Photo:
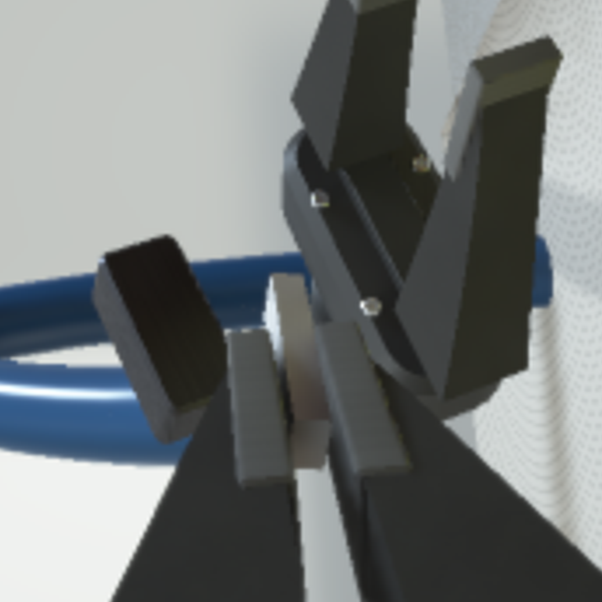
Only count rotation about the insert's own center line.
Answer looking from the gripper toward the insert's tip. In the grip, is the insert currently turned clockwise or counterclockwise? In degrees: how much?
Clockwise, 10.5°
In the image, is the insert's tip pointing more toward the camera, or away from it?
Away
